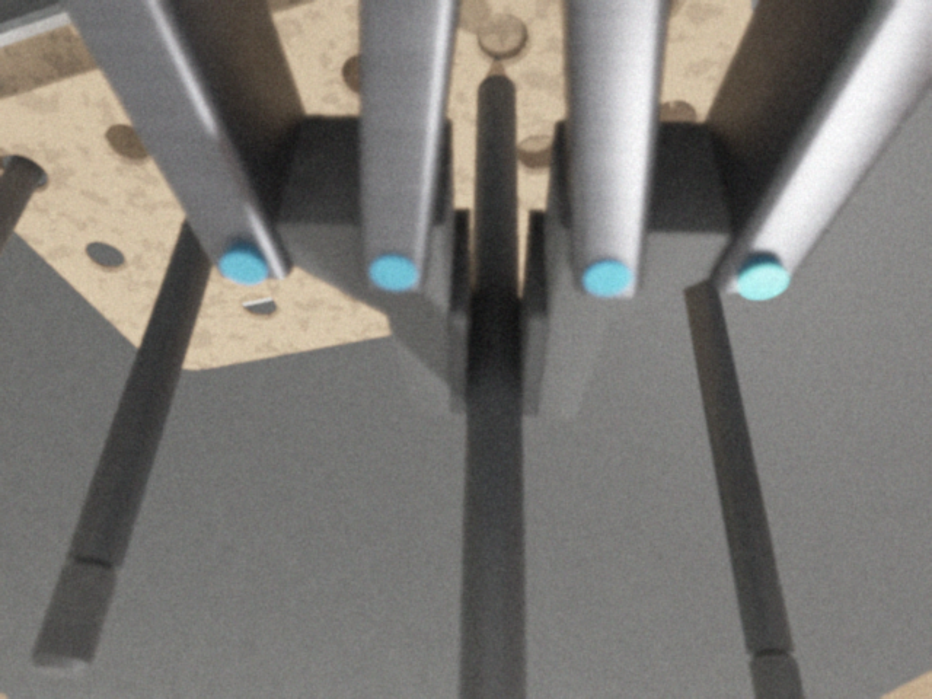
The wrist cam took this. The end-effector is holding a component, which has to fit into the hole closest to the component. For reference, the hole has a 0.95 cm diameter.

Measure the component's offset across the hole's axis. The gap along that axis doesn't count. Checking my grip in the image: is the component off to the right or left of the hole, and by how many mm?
Left, 1.0 mm
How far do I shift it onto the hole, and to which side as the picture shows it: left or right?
1.0 mm to the right
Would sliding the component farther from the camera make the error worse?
Yes
